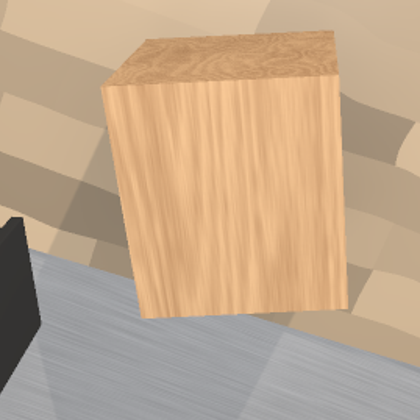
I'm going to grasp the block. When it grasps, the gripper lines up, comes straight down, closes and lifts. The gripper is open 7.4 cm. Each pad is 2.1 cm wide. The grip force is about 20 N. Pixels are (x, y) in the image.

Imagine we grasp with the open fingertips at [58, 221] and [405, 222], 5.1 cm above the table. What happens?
The fingers miss it, and close on air.
